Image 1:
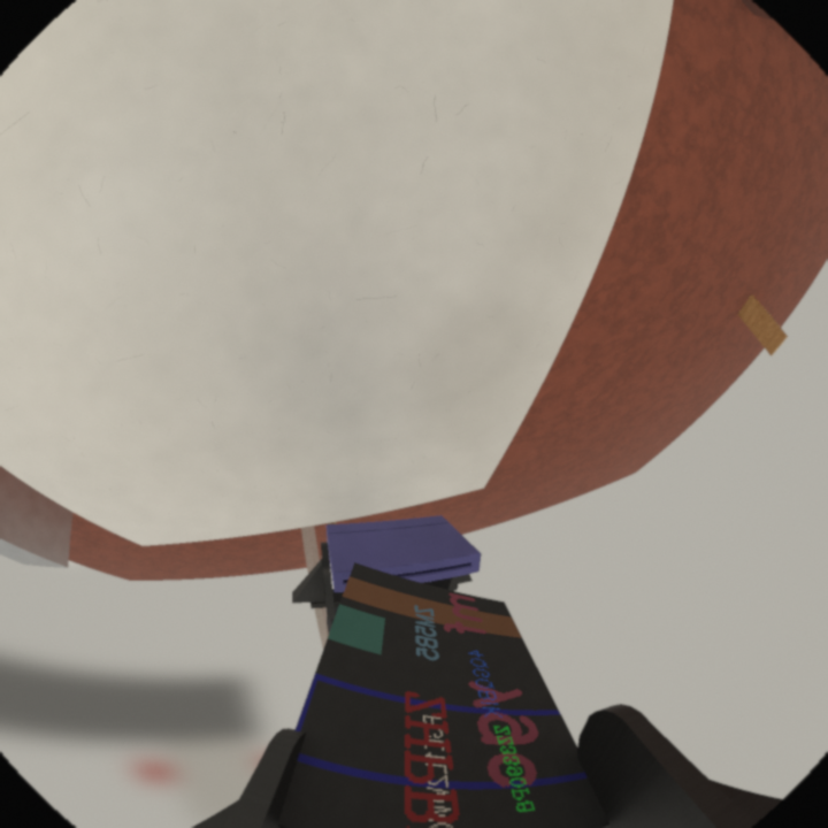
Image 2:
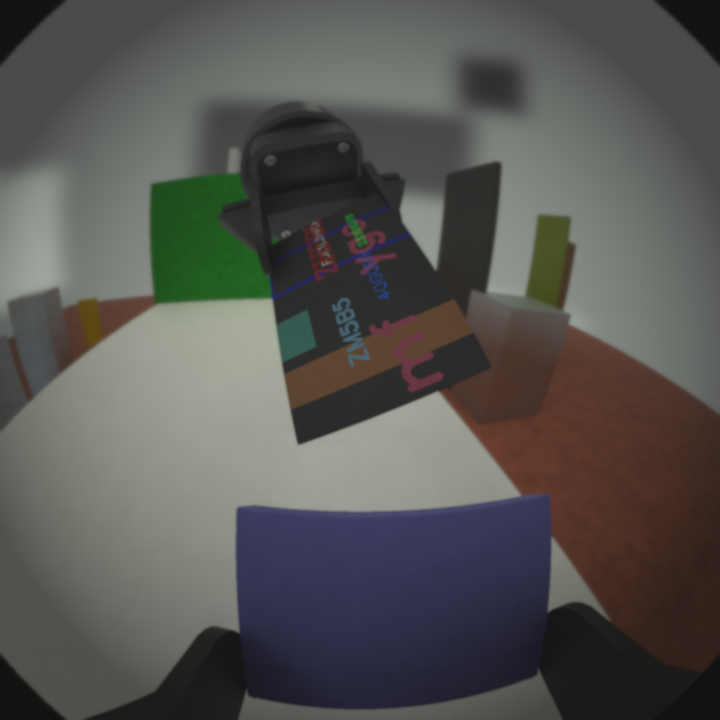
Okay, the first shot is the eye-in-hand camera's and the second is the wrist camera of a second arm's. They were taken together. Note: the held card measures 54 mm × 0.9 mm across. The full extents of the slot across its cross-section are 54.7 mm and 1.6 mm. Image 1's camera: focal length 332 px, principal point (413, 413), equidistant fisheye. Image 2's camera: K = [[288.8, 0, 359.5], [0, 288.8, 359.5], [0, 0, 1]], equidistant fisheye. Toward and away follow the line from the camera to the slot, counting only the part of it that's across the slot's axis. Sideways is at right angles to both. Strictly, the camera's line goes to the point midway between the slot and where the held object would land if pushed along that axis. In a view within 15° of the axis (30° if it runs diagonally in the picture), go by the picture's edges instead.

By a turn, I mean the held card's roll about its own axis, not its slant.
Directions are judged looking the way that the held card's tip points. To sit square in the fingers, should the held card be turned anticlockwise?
yes
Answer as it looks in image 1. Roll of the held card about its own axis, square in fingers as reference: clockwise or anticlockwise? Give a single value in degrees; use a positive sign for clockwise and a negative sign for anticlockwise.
+19
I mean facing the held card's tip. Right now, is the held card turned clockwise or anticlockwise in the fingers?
anticlockwise
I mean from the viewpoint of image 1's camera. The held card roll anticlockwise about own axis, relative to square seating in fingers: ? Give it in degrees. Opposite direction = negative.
-19
